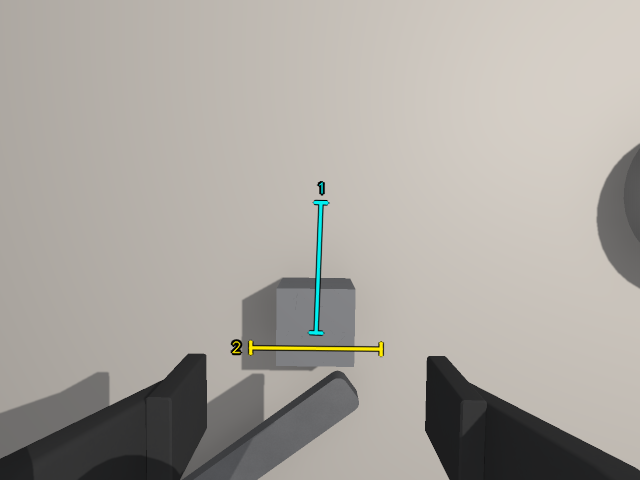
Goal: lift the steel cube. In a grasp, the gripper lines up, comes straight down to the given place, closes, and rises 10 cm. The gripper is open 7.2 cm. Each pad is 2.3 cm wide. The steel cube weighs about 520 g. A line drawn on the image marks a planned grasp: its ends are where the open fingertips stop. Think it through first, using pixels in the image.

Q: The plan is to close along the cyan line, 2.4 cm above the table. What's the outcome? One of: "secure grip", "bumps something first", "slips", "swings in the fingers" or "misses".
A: Open fingertips: [316, 332] and [321, 202]
Way in: a finger hits the steel cube at [291, 342].
Answer: bumps something first
